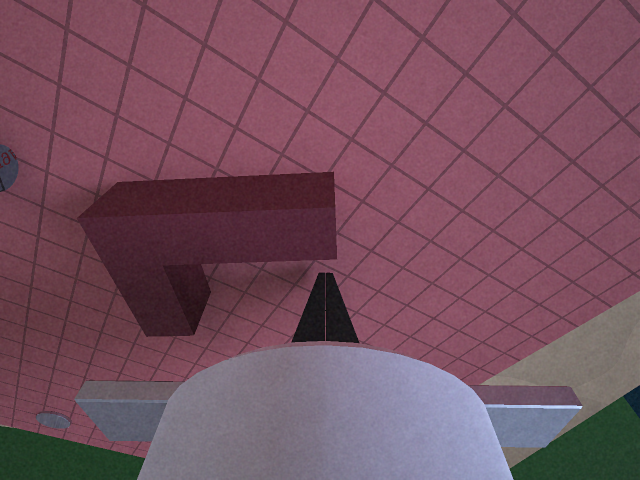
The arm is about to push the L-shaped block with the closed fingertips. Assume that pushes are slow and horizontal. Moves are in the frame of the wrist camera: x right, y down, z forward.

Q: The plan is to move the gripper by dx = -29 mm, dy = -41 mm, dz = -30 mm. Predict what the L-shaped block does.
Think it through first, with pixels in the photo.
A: The push goes from (325, 281) to (240, 167).
In the photo, it goes mostly up.
The center of mass is at (202, 241). Projected to the push's height, it's at (205, 233).
The push's line passes right of the center of mass.
Pushing up, right of the center of mass, turns it counterclockwise.
Answer: It slides, and turns counterclockwise by about 40° (seen from above).

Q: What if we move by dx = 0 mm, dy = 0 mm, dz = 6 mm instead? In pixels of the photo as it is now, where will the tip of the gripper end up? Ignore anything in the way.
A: (325, 279)

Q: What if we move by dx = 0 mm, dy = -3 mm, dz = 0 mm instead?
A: (325, 272)

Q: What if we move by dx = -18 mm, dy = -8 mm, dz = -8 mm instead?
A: (280, 262)
